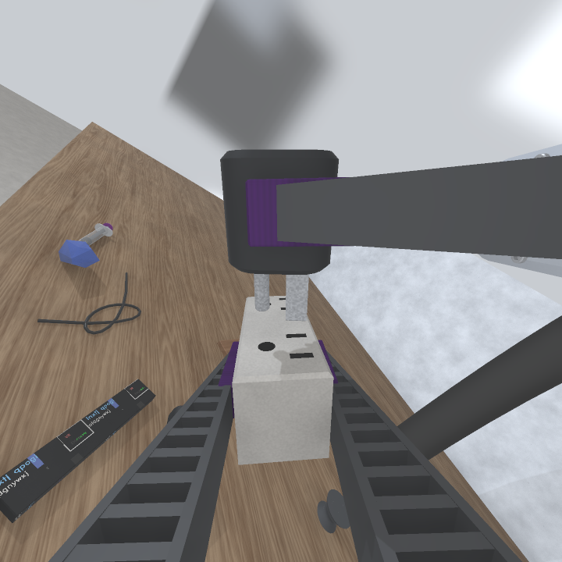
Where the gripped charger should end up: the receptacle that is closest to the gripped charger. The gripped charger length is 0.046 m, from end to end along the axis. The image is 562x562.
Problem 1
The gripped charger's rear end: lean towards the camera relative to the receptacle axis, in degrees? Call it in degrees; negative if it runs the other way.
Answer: 7
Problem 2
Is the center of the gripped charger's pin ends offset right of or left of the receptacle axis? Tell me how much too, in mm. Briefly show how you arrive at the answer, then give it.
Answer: Tip at [280, 309], receptacle at [283, 345]
Gap along the axis ≈ 13.3 mm
Pushed straight in, it lands at [280, 345]
Its miss has a component of 3.3 px left
Scale that way ≈ 2.92 px/mm
Offset = 3.3 / 2.92 = 1.1 mm
=> 1.1 mm left
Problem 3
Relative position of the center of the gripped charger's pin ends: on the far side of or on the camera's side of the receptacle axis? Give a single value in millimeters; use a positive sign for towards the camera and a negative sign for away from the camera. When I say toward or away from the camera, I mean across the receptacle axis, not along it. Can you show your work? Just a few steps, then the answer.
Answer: Tip at [280, 309], receptacle at [283, 345]
Gap along the axis ≈ 13.3 mm
Pushed straight in, it lands at [280, 345]
Its miss has a component of 0.6 px away from the camera
Scale that way ≈ 1.57 px/mm
Offset = 0.6 / 1.57 = 0.4 mm
=> -0.4
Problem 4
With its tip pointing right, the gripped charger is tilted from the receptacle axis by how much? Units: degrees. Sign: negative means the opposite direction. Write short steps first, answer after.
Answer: Tip at [280, 309]
30 mm back along its center line: [280, 216]
If it were straight, that would be at [279, 214]
The difference has a component of 1.4 px right
At about 3.47 px/mm, that's 1.4 / 3.47 = 0.4 mm
Its rear end leans asin(0.4 / 30) = 1° that way, so its tip points left
=> -1
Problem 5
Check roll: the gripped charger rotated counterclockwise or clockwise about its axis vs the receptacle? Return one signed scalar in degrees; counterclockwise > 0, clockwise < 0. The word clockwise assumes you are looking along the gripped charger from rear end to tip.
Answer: -7
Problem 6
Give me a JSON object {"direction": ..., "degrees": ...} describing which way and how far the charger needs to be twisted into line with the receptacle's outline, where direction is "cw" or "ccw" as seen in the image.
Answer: {"direction": "ccw", "degrees": 7}
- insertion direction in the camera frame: [0.01, 0.96, 0.28]
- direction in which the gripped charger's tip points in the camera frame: [0.00, 0.92, 0.39]
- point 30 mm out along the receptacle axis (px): [283, 259]
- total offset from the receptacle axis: 1.2 mm
